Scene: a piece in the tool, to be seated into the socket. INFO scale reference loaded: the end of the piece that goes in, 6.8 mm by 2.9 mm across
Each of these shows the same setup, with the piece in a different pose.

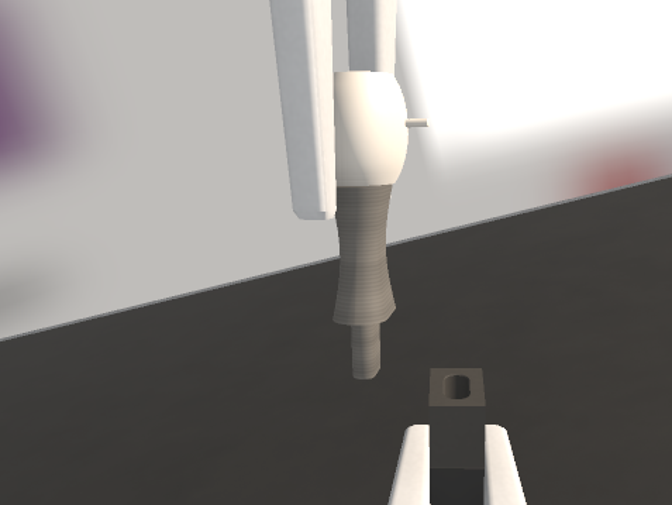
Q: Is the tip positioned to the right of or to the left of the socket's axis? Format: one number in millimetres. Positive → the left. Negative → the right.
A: 11.9
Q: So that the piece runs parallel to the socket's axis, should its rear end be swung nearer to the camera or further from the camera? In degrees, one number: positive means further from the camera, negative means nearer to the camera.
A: -9
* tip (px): (367, 372)
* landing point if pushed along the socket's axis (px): (367, 383)

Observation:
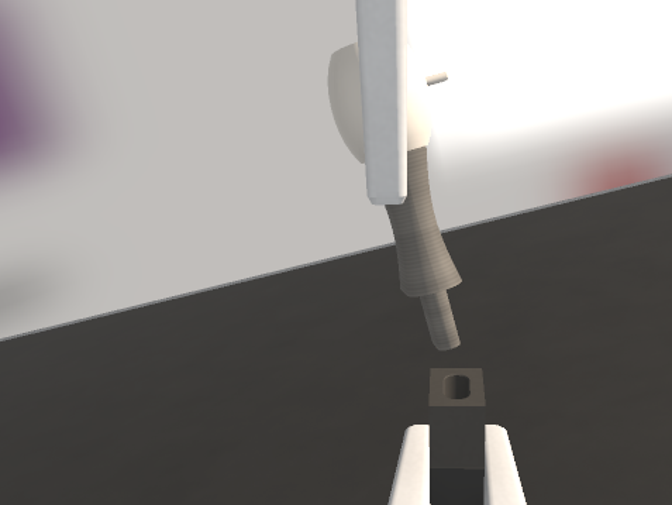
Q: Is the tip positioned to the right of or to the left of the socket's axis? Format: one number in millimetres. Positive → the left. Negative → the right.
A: 1.4
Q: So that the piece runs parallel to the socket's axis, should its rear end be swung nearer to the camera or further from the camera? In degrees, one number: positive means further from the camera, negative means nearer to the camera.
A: -9
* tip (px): (446, 343)
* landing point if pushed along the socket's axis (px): (446, 387)

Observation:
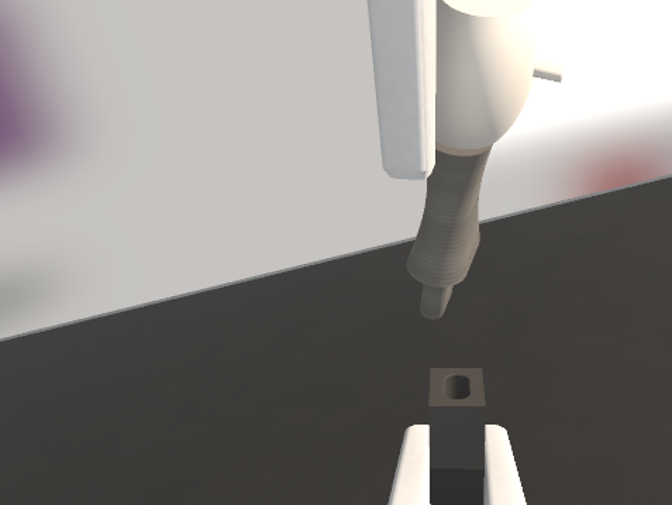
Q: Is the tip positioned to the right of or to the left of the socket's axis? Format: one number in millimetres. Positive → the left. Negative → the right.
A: 2.6
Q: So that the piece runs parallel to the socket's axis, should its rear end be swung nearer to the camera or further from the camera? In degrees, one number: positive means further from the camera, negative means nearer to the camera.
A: 21
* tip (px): (435, 302)
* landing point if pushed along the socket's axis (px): (436, 392)

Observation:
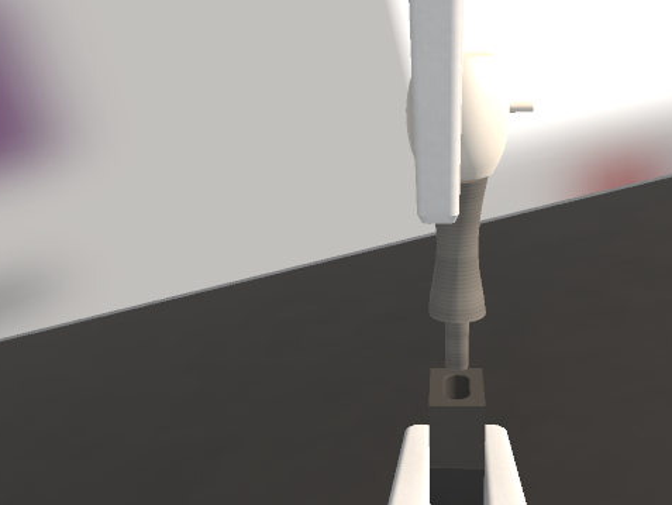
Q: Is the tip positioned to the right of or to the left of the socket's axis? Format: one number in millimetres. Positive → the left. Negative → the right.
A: 0.0
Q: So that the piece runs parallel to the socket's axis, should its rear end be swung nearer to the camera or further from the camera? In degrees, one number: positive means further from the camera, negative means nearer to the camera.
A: 0
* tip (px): (456, 360)
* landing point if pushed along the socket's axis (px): (456, 386)

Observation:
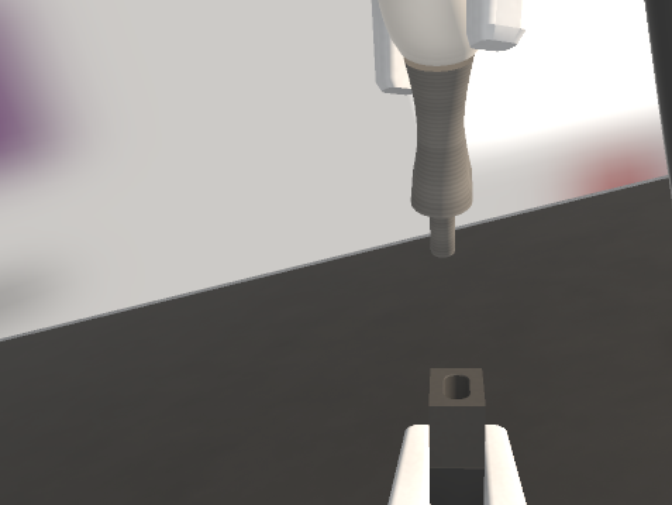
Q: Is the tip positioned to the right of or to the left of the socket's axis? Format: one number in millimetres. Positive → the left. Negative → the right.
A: 1.7
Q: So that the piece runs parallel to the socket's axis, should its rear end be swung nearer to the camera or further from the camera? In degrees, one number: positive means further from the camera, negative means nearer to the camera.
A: 20
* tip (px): (443, 241)
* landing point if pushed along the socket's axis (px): (443, 386)

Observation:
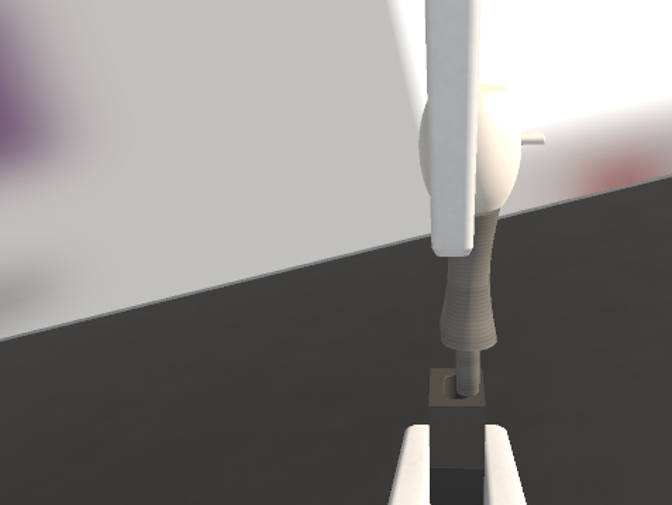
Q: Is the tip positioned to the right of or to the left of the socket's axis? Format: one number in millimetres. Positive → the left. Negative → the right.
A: -1.4
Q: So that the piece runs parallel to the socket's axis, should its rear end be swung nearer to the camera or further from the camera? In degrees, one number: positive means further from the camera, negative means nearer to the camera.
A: 1
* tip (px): (467, 384)
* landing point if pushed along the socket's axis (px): (467, 385)
